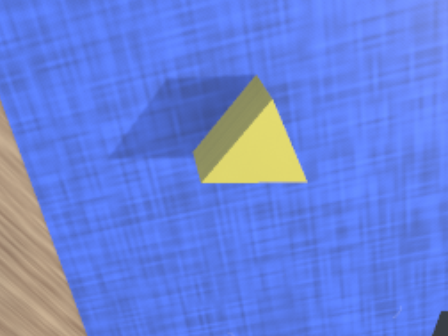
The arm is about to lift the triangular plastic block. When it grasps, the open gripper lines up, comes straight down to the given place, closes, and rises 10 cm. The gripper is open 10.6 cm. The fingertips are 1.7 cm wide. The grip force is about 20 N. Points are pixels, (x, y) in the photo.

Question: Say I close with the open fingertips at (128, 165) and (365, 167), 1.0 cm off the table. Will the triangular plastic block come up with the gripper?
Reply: Yes.
